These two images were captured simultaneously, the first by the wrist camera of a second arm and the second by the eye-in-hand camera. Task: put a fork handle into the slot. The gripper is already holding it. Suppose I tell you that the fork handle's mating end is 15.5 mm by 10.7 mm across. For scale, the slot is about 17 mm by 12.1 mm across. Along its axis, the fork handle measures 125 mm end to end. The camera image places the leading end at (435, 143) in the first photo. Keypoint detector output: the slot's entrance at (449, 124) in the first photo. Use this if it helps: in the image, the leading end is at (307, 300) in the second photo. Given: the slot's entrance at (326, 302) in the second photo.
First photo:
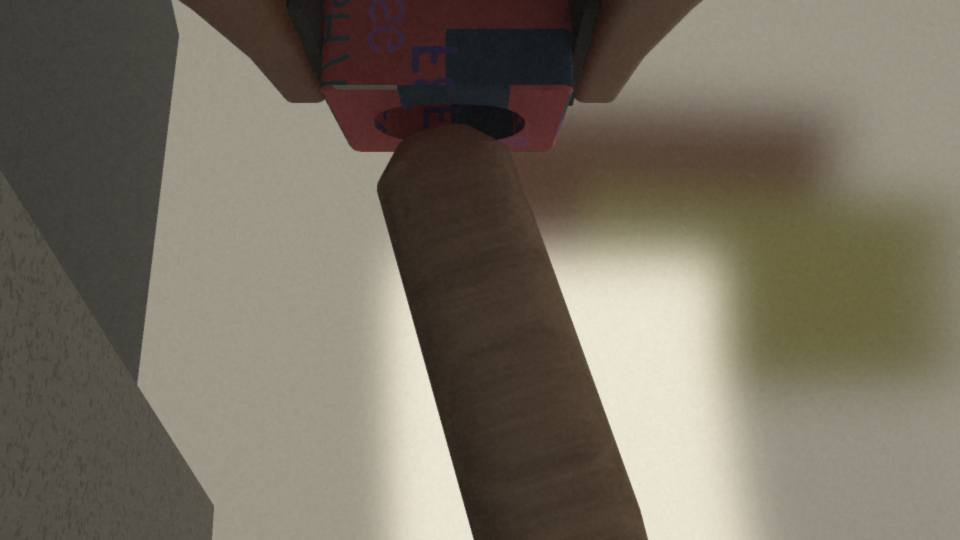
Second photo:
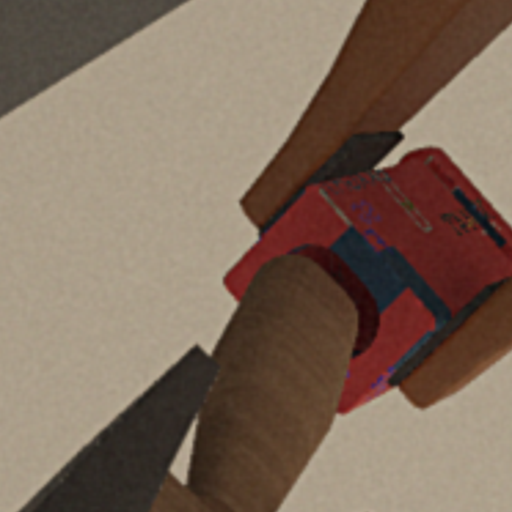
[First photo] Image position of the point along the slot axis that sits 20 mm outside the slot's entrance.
(448, 302)

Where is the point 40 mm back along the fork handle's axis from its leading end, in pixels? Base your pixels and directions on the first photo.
(548, 498)

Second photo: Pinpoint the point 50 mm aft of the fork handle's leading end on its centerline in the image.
(264, 408)

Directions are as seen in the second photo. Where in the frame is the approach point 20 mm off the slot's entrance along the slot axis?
(255, 330)

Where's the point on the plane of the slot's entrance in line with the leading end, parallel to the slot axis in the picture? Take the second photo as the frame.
(313, 298)

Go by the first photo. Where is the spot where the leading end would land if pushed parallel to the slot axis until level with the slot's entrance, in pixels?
(435, 127)

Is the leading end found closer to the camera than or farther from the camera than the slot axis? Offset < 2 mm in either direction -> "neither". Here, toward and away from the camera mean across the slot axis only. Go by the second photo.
neither

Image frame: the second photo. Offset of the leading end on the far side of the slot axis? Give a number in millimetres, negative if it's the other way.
1.5

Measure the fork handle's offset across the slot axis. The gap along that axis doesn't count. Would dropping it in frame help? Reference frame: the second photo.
Yes

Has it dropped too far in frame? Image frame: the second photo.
No

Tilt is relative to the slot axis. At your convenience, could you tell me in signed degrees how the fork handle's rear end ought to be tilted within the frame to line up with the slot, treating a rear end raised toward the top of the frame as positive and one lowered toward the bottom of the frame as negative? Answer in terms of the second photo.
+11°

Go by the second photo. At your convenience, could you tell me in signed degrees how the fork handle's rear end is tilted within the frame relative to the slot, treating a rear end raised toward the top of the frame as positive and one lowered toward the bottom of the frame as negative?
-11°

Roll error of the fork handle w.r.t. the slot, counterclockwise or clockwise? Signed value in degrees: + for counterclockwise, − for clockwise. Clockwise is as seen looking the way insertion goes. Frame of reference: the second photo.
-3

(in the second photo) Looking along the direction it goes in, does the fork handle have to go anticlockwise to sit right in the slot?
Yes

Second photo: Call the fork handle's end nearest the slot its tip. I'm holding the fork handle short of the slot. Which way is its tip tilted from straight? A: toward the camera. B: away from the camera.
B

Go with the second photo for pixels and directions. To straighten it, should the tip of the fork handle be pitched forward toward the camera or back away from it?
The tip should be pitched forward toward the camera.

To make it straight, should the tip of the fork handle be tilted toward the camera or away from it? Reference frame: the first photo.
The tip should be tilted 14° toward the camera.
